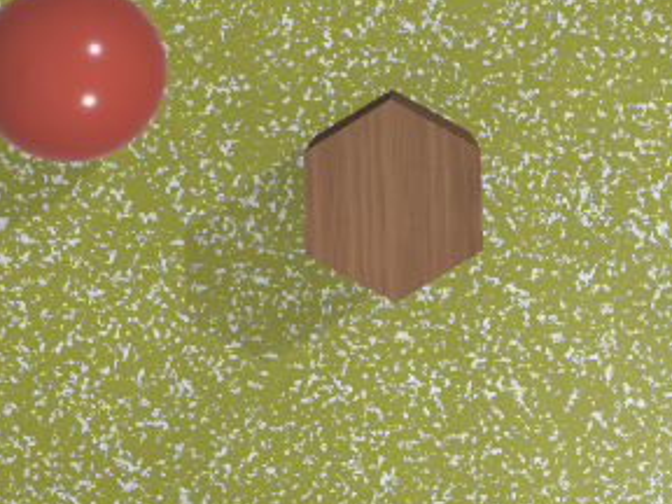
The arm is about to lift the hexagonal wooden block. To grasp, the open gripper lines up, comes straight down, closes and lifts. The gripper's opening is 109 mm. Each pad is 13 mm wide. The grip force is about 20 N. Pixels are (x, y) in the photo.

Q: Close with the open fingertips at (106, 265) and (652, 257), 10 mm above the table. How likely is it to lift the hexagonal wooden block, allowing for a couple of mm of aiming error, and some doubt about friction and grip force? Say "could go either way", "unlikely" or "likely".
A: could go either way
